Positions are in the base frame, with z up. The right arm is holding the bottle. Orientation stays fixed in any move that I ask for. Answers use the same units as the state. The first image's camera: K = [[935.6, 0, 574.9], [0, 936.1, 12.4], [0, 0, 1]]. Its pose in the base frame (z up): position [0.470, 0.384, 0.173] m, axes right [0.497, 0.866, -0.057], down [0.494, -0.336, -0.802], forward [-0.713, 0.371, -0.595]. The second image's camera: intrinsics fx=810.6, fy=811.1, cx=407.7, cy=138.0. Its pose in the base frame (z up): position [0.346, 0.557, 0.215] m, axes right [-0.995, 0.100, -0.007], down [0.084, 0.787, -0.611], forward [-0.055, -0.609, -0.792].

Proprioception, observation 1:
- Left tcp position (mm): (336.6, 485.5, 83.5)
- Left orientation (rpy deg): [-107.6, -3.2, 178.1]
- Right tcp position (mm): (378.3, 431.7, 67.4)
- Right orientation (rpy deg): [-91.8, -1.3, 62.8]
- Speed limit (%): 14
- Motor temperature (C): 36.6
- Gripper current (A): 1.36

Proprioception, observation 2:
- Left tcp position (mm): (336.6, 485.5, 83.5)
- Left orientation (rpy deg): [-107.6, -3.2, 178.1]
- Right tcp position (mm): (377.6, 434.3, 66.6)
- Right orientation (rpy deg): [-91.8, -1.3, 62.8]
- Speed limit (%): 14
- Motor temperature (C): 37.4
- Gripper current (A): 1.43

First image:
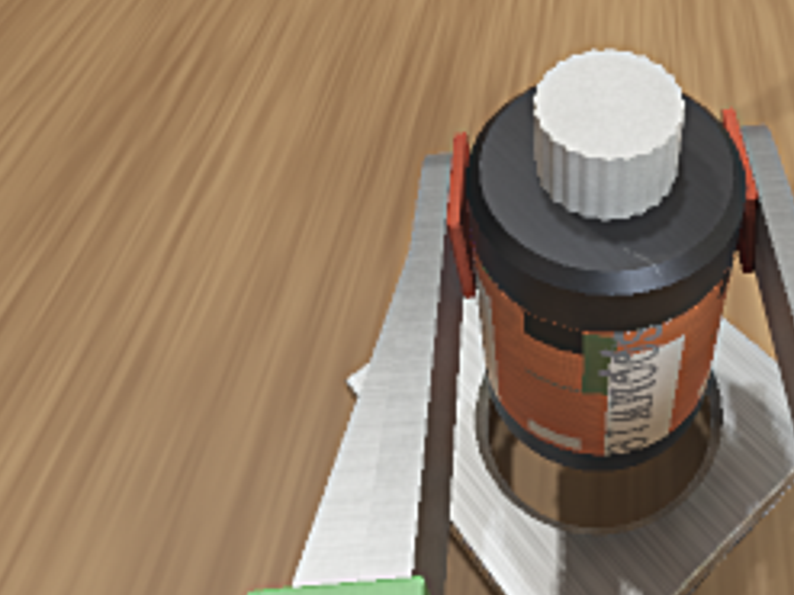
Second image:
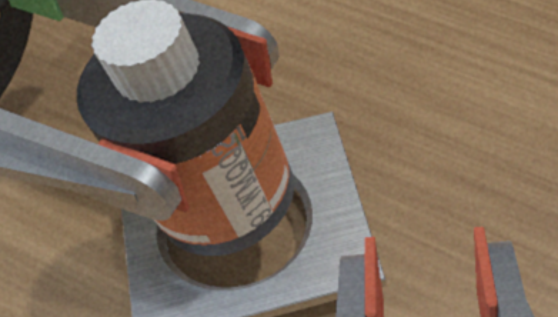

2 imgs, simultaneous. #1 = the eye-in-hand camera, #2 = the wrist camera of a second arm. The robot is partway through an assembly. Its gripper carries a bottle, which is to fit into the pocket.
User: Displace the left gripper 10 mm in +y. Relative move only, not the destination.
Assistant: (0.0, 10.0, 0.0)
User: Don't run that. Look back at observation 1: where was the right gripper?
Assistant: (378.3, 431.7, 67.4)
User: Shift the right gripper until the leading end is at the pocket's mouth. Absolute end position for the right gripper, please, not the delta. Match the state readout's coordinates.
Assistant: (377.8, 433.8, 53.8)
